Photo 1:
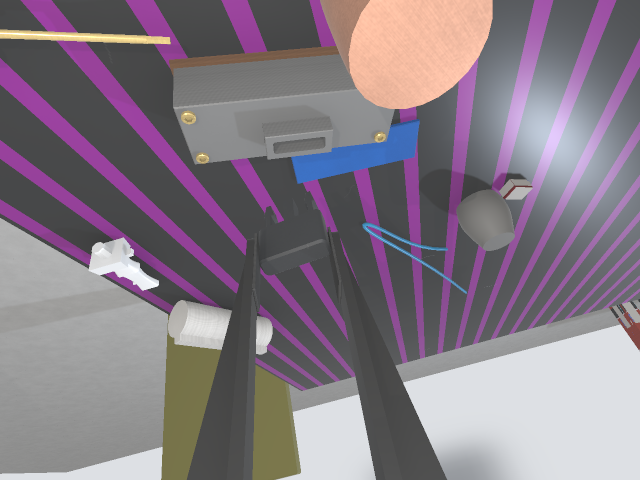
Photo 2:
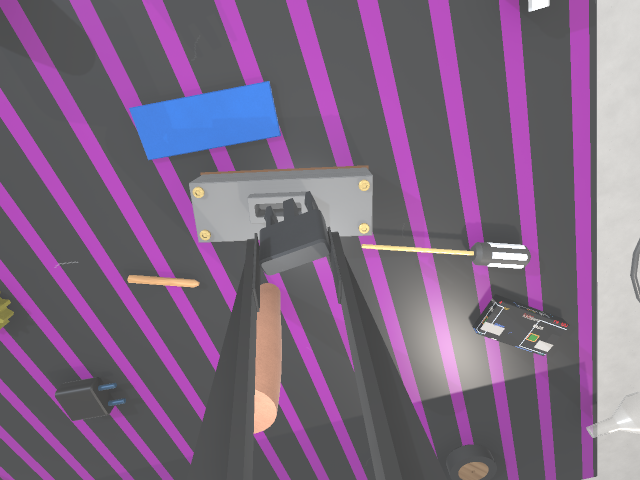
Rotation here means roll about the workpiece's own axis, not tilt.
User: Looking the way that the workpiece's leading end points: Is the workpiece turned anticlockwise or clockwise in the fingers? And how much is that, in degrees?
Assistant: anticlockwise, 19°

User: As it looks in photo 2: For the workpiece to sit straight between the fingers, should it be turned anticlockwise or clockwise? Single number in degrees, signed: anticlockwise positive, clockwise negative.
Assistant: -19

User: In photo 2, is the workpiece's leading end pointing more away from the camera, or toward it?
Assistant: away
